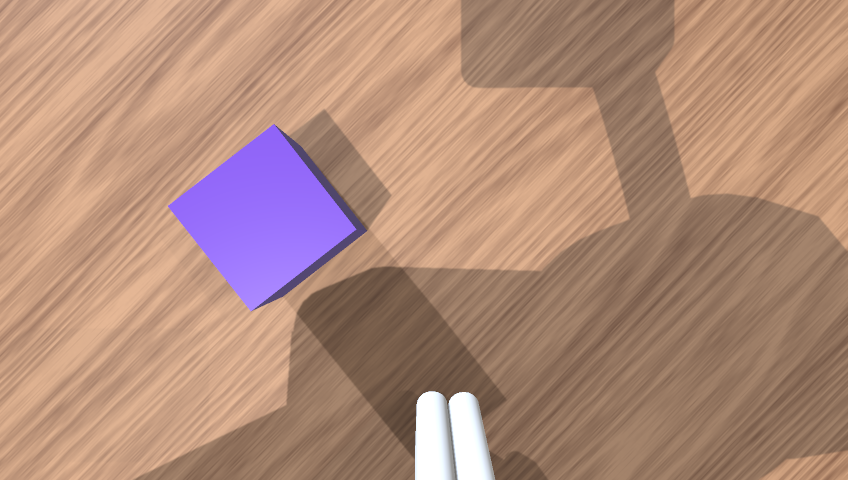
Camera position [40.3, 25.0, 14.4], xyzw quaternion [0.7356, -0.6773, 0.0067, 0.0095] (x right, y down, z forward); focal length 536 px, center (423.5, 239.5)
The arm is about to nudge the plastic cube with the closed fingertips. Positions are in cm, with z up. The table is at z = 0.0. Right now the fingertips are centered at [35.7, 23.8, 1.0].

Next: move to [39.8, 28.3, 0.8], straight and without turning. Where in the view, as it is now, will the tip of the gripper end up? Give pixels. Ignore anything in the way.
[281, 248]

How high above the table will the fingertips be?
0.8 cm

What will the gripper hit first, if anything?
The plastic cube

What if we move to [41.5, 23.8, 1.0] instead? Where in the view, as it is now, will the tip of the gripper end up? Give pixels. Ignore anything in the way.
[465, 195]
